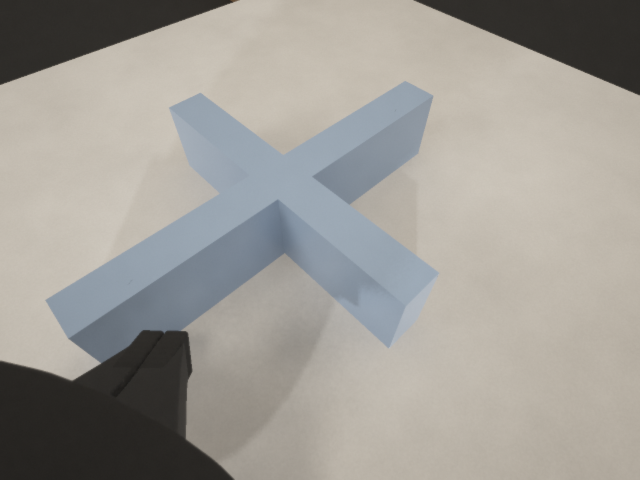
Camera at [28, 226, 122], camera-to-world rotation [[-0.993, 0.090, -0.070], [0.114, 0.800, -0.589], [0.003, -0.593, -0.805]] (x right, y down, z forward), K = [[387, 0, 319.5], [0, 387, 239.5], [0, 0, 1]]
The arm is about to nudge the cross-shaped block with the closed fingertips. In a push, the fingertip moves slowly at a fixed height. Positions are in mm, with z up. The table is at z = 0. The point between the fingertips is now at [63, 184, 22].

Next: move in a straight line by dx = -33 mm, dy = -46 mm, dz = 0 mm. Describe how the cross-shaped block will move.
It slides along with almost no turn.
